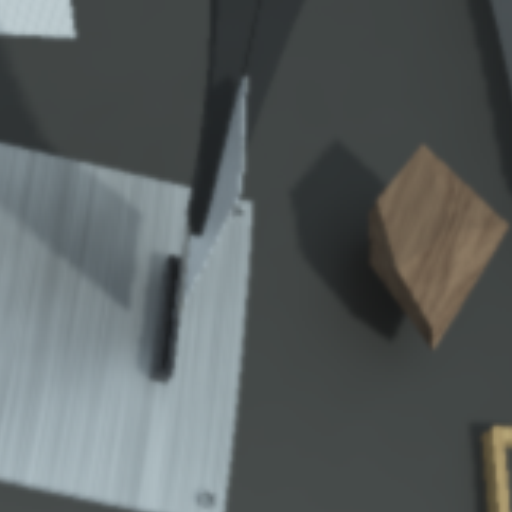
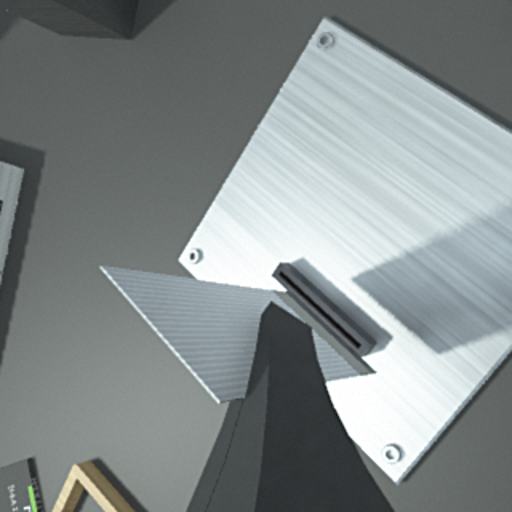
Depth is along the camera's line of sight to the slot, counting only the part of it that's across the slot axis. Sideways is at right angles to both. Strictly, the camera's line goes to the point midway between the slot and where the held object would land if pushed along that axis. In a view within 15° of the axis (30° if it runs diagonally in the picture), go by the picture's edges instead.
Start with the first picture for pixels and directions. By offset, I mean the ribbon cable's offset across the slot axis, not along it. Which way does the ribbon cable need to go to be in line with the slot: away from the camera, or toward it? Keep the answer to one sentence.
It needs to go toward the camera.
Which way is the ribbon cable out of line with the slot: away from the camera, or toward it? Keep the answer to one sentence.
It is out of line away from the camera.
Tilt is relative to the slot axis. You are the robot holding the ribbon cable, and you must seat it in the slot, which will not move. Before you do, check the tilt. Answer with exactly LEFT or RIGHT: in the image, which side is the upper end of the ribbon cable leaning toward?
LEFT
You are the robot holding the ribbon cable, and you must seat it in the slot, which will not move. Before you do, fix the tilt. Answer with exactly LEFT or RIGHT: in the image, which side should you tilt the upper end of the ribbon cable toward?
RIGHT
